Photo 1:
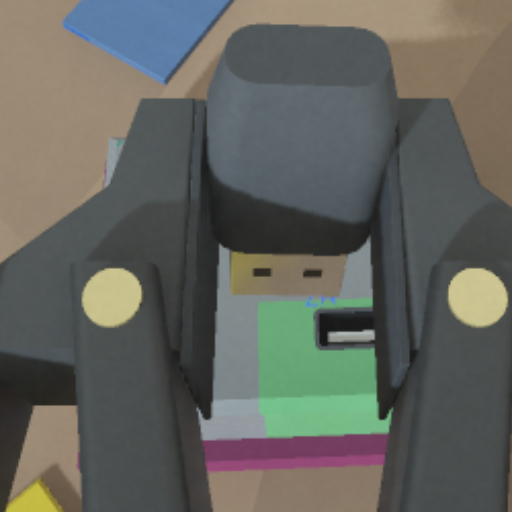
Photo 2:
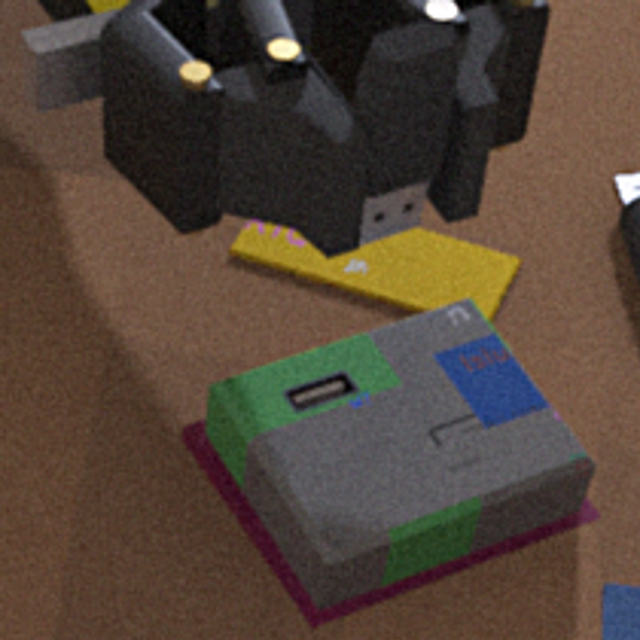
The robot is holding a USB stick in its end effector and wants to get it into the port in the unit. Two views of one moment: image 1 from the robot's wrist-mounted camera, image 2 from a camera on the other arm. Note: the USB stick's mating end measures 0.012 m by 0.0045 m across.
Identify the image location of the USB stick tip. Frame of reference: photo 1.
(284, 277)
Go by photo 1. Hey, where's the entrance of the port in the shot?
(362, 327)
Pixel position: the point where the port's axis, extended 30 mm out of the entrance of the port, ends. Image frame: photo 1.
(377, 235)
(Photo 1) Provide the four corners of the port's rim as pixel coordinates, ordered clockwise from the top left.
(317, 313), (404, 309), (407, 342), (319, 346)
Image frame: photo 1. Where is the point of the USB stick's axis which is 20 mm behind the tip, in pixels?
(295, 180)
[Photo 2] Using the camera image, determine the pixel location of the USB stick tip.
(383, 228)
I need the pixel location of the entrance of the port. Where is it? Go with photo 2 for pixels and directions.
(321, 391)
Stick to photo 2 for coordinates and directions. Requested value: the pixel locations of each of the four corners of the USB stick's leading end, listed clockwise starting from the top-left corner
(345, 229), (409, 208), (421, 227), (357, 248)
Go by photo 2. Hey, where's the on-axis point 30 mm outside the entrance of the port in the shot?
(341, 262)
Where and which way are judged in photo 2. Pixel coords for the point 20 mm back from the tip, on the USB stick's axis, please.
(398, 135)
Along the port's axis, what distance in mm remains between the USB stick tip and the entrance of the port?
30 mm
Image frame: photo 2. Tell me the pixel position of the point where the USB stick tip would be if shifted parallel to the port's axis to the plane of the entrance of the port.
(360, 356)
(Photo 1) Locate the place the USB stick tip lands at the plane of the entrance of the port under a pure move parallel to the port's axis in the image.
(287, 363)
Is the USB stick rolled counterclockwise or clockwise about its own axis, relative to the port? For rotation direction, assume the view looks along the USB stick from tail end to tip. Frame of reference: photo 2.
Clockwise
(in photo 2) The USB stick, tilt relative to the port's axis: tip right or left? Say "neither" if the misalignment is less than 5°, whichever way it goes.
neither
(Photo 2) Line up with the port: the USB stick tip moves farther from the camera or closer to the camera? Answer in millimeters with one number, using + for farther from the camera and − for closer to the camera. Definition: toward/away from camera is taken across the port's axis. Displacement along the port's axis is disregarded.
-10
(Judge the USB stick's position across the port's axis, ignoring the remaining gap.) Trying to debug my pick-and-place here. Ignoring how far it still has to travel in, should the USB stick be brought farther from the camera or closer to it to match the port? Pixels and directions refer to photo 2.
Closer
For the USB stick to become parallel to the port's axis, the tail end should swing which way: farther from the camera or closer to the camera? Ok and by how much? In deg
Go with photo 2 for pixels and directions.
5° farther
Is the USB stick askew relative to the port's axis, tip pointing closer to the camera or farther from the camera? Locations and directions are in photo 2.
Farther
